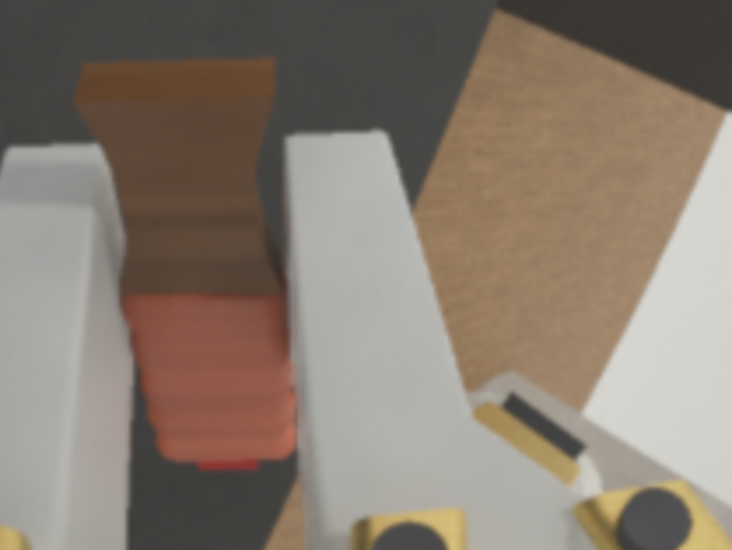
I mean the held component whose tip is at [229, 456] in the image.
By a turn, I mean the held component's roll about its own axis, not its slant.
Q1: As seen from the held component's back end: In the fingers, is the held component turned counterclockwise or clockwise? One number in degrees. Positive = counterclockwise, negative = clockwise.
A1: -2.4
